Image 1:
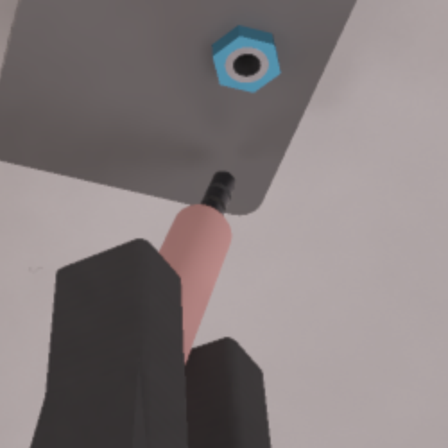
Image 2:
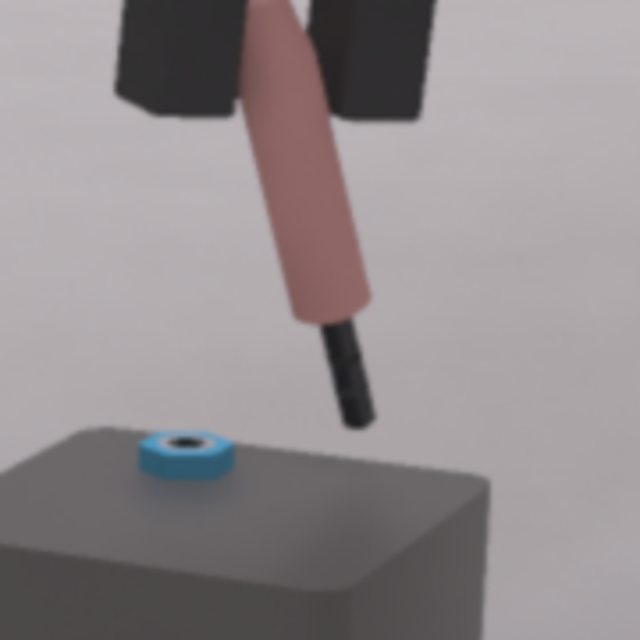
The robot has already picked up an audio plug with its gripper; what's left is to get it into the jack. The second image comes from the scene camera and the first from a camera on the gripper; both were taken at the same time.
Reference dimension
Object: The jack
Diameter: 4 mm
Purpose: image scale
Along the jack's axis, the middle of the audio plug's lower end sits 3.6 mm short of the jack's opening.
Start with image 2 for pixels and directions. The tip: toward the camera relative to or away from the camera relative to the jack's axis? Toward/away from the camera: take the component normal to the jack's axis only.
Toward
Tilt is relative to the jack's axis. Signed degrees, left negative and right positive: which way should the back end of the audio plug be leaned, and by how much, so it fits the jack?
+14°
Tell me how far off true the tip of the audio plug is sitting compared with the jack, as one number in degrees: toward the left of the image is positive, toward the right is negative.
-14°
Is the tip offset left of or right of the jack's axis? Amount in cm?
Right, 1.76 cm
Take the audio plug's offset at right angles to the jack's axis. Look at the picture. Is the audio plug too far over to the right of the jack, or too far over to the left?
right
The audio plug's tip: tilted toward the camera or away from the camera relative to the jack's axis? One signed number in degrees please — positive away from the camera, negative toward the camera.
+15
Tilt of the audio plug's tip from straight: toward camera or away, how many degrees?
Away, 15°
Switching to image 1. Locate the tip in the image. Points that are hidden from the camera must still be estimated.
[224, 179]
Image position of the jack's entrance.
[246, 64]
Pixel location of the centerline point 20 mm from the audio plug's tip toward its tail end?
[191, 257]
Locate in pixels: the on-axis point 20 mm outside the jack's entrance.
[259, 162]
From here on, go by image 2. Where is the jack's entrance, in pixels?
[186, 443]
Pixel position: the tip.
[360, 424]
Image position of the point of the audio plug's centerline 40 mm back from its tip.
[274, 65]
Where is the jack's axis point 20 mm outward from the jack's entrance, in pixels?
[191, 251]
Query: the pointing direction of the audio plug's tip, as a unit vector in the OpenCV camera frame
[0.28, 0.80, 0.53]
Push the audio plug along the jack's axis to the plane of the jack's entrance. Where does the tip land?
[359, 458]
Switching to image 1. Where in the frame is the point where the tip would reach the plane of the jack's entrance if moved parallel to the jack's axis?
[223, 162]
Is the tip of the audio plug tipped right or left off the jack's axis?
Right
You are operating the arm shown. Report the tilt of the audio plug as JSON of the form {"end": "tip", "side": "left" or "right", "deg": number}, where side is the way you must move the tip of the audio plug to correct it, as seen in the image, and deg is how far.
{"end": "tip", "side": "left", "deg": 14}
